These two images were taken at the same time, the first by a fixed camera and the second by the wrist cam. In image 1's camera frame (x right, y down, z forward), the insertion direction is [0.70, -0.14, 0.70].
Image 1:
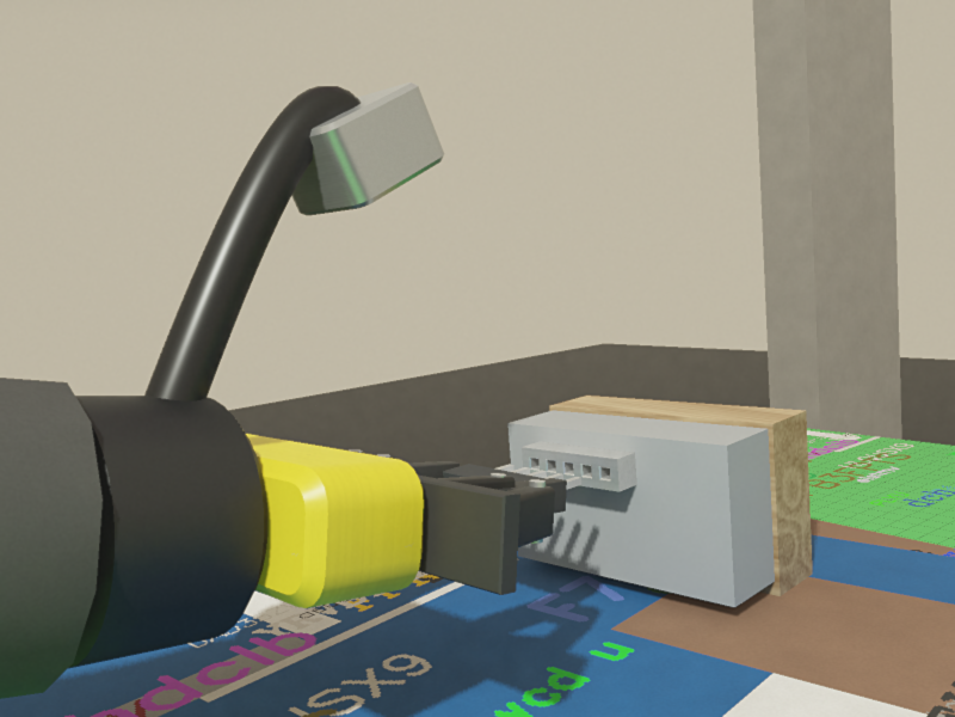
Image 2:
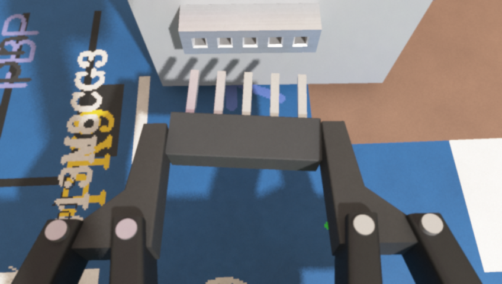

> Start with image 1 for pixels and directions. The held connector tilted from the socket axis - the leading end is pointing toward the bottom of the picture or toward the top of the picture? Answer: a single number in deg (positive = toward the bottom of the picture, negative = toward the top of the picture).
1

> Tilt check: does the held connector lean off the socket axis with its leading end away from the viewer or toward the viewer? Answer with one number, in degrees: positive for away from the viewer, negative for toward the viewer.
-3

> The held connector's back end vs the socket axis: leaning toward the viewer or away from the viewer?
away
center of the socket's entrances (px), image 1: [568, 468]
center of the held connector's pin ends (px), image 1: [543, 474]
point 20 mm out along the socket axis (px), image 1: [531, 481]
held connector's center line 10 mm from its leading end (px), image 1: [523, 480]
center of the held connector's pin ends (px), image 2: [248, 74]
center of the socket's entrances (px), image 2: [250, 42]
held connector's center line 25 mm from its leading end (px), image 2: [244, 151]
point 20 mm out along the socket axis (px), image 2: [251, 97]
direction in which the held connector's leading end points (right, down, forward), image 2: [0.04, -0.92, 0.39]
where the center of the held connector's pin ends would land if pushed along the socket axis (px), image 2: [247, 40]
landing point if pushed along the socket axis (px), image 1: [566, 466]

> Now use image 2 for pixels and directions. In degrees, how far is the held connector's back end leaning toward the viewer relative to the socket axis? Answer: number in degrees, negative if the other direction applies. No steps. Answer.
0
